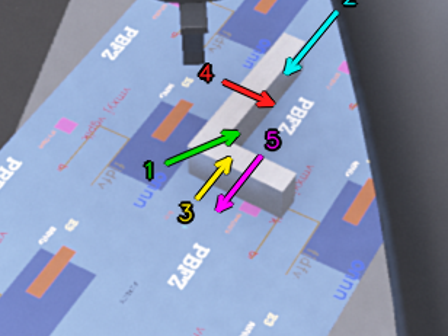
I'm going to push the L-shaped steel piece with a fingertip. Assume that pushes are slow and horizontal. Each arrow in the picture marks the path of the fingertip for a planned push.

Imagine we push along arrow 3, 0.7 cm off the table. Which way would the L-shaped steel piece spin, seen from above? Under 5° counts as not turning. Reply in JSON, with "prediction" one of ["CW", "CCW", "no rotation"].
{"prediction": "no rotation"}
